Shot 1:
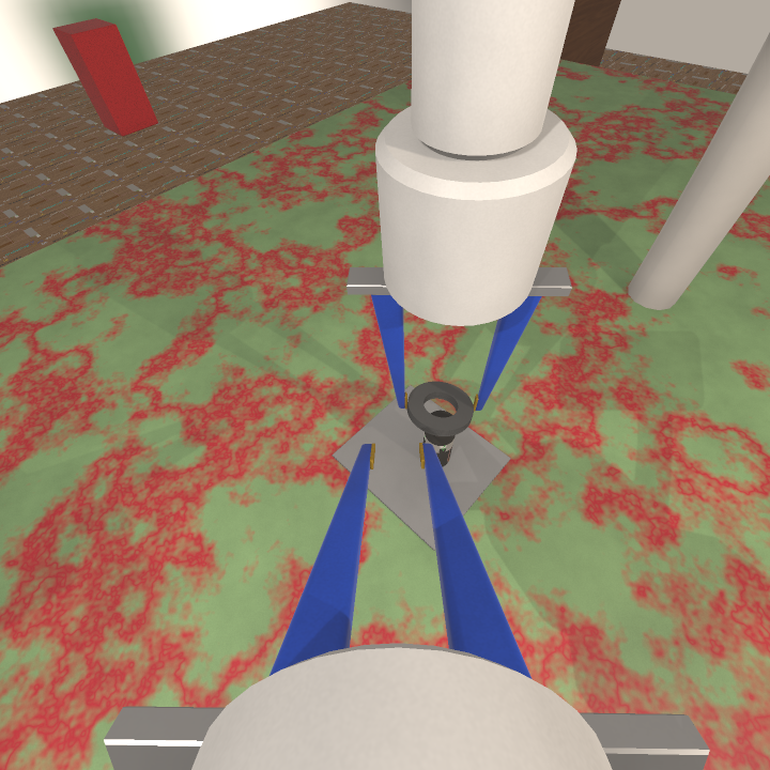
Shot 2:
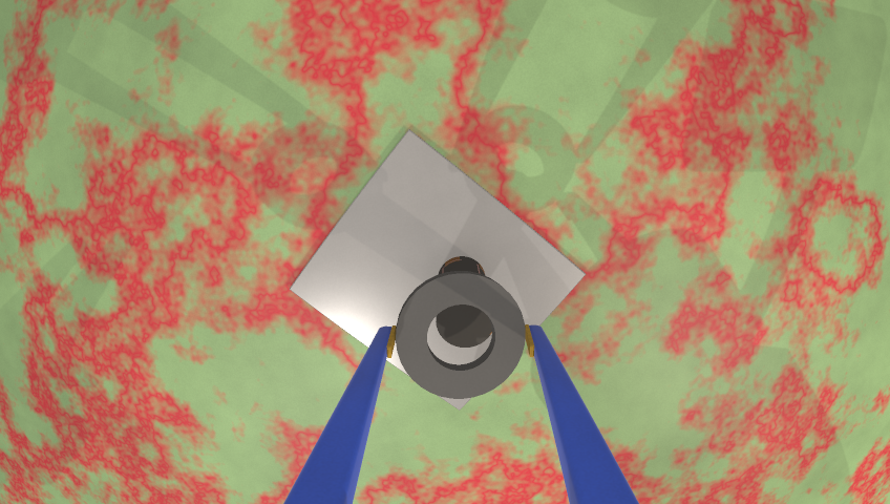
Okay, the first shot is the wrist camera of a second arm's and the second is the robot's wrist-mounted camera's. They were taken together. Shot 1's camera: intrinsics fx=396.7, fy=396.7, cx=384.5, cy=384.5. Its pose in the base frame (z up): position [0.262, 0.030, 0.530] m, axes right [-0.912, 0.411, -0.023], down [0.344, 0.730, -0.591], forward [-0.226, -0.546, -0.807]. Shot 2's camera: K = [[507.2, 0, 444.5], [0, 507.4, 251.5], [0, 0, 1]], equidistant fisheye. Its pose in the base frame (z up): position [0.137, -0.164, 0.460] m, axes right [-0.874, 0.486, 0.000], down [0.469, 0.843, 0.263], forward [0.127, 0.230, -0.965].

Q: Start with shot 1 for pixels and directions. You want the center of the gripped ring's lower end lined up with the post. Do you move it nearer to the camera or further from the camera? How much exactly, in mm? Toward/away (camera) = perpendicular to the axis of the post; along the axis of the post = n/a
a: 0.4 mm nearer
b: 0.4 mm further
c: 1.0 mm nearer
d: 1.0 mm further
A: c
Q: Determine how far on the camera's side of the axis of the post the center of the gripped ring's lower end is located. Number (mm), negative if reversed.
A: -1.0
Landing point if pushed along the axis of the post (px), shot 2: (458, 317)
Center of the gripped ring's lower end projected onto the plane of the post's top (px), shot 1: (437, 421)
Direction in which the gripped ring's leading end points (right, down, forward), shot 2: [-0.08, -0.10, 0.99]
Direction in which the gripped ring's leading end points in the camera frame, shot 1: [-0.07, 0.71, 0.70]
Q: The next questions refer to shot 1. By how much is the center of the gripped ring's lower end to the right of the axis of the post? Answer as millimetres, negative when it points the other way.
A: -3.1
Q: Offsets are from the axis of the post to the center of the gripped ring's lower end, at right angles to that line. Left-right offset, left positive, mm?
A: 3.1 mm
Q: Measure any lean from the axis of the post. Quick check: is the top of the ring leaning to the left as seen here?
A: No.
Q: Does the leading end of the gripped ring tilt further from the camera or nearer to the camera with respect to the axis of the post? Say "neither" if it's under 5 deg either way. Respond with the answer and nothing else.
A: Nearer
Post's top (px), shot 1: (441, 423)
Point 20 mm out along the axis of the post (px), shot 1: (444, 409)
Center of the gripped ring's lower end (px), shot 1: (439, 410)
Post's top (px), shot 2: (465, 320)
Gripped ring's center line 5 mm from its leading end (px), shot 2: (460, 336)
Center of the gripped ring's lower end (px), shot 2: (459, 333)
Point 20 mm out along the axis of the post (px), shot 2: (467, 342)
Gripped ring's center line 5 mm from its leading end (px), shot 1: (440, 406)
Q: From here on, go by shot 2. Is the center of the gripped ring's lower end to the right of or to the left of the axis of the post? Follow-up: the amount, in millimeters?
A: Left, 2.8 mm
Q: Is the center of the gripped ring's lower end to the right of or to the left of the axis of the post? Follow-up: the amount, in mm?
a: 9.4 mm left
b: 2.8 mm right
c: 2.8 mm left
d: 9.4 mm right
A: c
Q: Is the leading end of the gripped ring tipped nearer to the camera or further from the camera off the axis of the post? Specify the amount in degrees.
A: Further, 9.2 deg
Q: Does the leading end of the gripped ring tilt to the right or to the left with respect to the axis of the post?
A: Left
